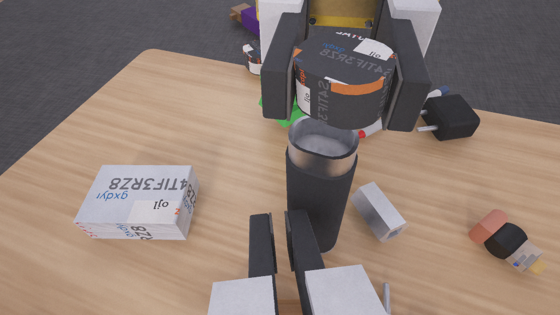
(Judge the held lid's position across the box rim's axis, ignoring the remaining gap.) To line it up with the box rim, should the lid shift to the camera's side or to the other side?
the camera's side
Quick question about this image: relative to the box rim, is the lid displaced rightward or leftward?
It's displaced rightward.
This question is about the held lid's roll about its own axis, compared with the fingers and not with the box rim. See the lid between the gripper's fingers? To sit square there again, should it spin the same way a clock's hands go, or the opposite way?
It should spin the opposite way to a clock's hands, by 29°.
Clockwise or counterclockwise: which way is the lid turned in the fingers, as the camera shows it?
clockwise
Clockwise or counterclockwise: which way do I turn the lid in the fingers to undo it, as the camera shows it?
counterclockwise
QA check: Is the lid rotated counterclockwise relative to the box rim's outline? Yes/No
No
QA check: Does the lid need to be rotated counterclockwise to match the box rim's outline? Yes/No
Yes
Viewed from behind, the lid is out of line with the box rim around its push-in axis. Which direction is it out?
Clockwise
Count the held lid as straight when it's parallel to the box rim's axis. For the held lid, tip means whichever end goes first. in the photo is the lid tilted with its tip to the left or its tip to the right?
right
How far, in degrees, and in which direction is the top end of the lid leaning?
3° to the left
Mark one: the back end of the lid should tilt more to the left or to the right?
right
